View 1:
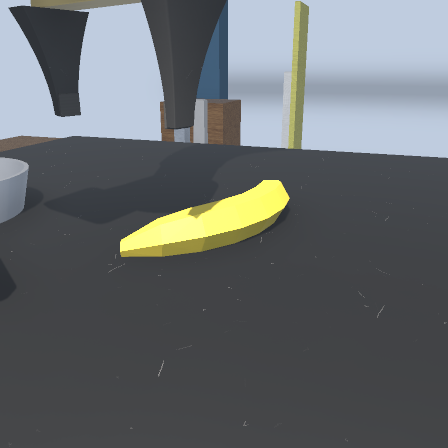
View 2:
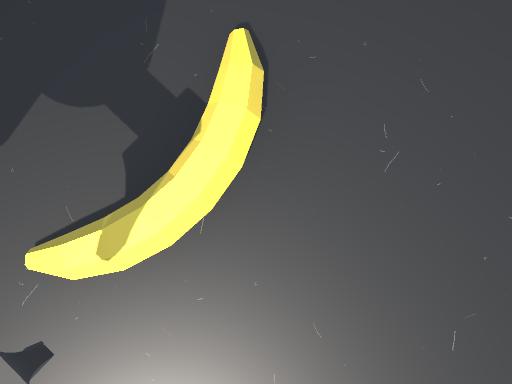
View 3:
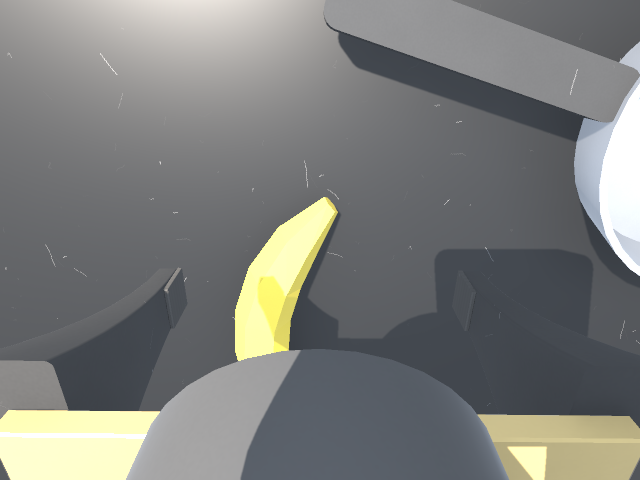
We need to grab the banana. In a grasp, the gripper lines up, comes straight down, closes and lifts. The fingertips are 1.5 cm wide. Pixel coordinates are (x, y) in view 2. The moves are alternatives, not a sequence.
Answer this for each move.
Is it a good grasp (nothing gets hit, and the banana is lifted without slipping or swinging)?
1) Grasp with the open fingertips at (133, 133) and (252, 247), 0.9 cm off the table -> Yes
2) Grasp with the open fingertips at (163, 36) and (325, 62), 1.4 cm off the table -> No
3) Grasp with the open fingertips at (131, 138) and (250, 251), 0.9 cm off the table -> Yes
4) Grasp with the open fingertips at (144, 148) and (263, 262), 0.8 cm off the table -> Yes
